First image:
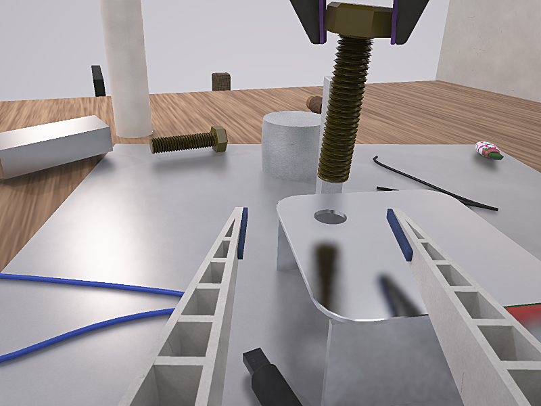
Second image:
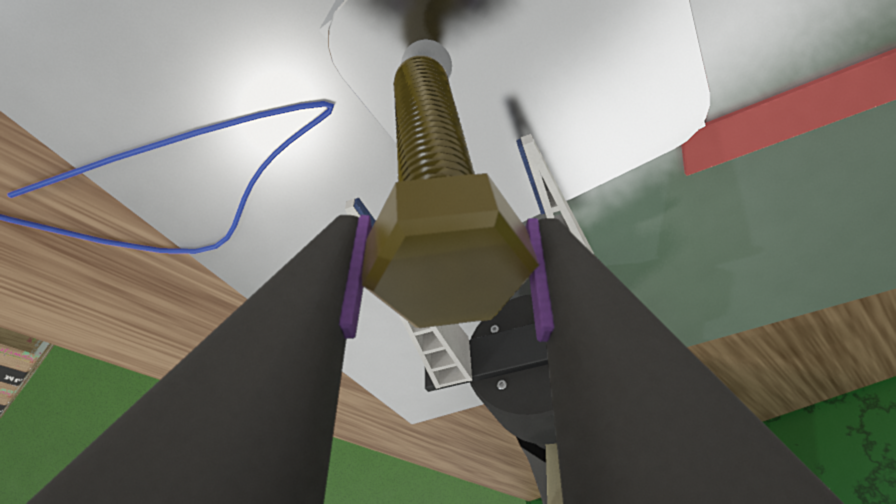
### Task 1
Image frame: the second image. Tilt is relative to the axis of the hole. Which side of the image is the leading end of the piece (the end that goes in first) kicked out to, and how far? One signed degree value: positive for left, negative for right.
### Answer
4.4°
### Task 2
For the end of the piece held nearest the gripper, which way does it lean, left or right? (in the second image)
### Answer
right
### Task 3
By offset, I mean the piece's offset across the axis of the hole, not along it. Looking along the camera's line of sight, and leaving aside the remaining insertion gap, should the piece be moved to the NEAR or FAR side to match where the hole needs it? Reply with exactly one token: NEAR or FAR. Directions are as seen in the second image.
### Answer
FAR
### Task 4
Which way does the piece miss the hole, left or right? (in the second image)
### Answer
left
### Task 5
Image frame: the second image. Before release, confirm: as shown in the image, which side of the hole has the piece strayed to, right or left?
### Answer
Left
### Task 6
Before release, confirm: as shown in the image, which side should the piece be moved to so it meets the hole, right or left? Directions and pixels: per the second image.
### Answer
Right
